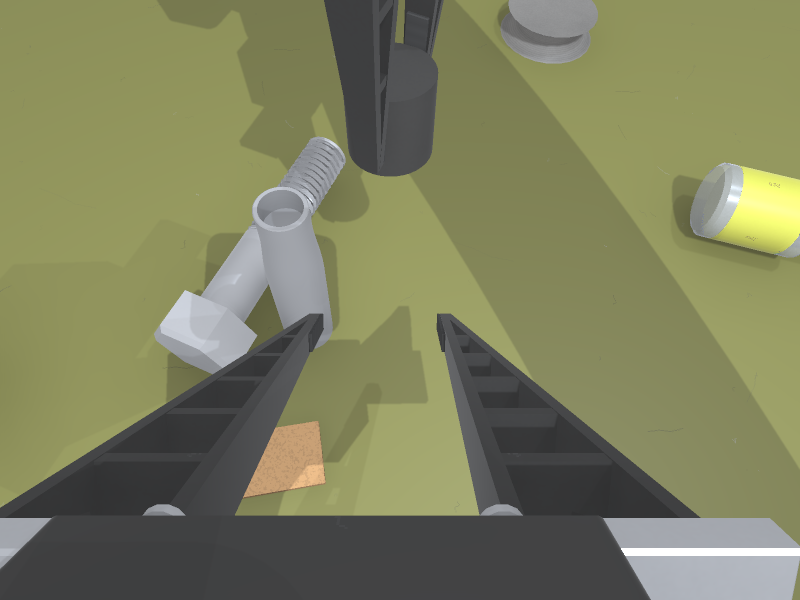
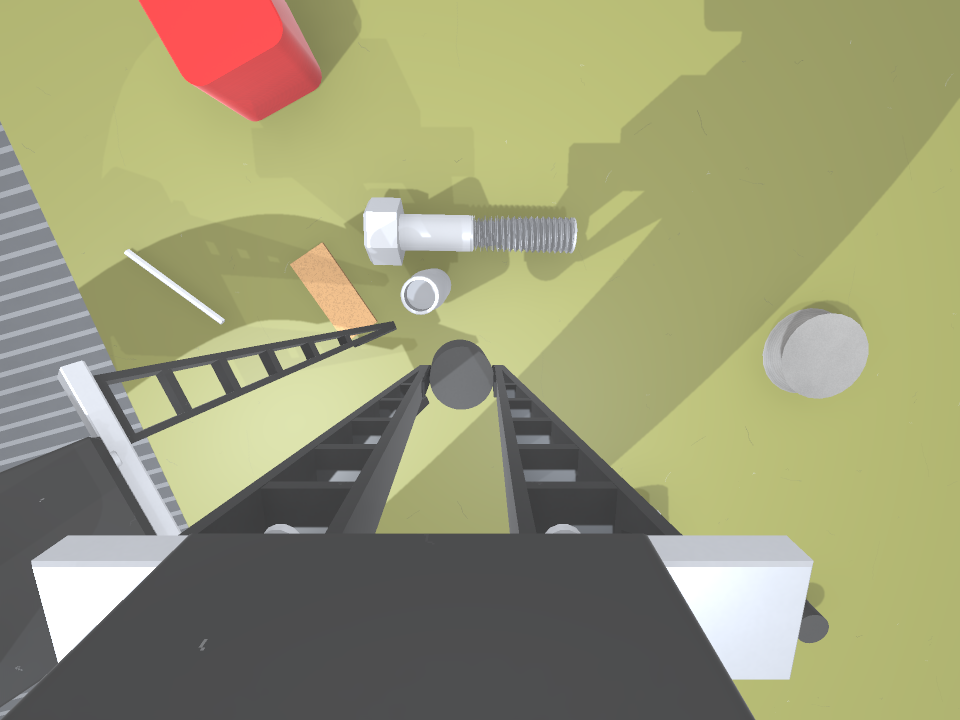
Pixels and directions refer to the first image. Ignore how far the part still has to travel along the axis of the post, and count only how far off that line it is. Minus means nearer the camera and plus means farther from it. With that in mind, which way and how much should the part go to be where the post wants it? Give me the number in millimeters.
-1.7 mm

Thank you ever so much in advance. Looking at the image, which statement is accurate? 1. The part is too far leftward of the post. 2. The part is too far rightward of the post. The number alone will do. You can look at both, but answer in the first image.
2

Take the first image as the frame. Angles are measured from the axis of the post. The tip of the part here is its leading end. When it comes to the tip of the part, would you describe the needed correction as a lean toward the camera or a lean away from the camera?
Away

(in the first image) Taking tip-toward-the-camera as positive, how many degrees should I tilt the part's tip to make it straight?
-4.5 degrees

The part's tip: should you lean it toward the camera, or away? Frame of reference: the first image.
away
